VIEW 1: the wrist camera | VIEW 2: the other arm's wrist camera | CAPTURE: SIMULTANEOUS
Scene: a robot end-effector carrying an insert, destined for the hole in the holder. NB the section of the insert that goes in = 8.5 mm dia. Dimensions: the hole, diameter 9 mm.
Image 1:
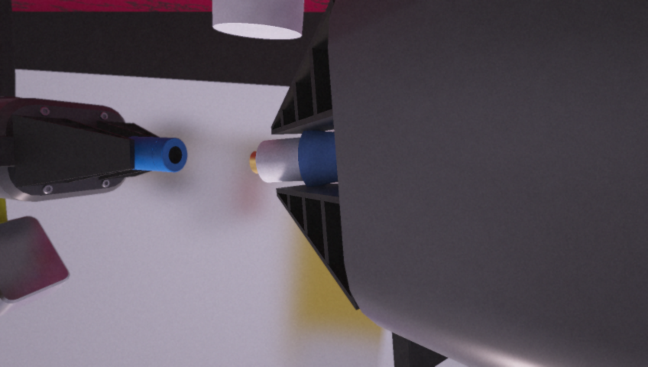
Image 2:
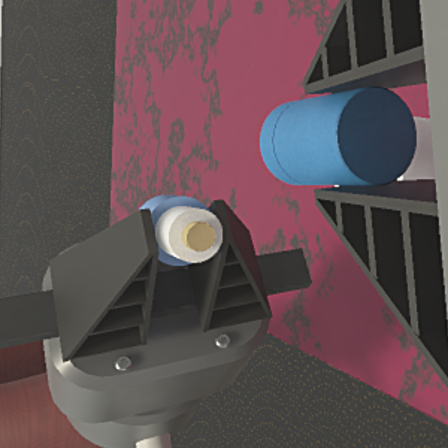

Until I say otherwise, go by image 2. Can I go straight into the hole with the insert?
Not yet. Swing the insert's rear end 6 degrees toward the camera, pivoting on its tip. Move the insert 24 mm up in the image and 4 mm toward the camera. Then slide it straight in.
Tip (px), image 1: (255, 162)
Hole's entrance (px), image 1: (175, 155)
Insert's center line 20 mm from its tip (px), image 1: (303, 159)
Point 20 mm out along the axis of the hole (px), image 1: (206, 156)
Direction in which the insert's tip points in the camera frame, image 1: [-0.92, 0.04, 0.40]
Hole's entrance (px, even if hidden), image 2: (297, 143)
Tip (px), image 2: (201, 237)
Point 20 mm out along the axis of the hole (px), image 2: (257, 146)
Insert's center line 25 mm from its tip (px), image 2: (179, 230)
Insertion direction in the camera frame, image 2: [0.59, -0.02, -0.81]
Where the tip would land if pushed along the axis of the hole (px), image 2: (310, 256)
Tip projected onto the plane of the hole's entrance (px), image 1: (134, 155)
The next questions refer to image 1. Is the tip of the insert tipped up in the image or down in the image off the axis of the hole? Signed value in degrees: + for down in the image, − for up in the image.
6
